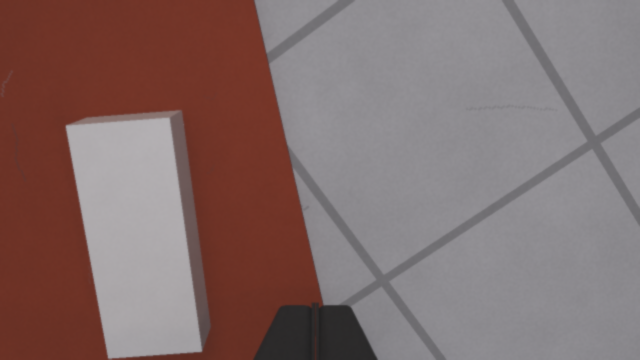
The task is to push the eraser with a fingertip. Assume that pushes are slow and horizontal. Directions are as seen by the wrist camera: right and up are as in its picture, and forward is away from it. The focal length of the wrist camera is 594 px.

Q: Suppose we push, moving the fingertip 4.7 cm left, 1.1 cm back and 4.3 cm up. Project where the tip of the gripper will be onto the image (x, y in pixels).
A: [98, 128]

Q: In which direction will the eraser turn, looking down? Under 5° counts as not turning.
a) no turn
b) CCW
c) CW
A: b
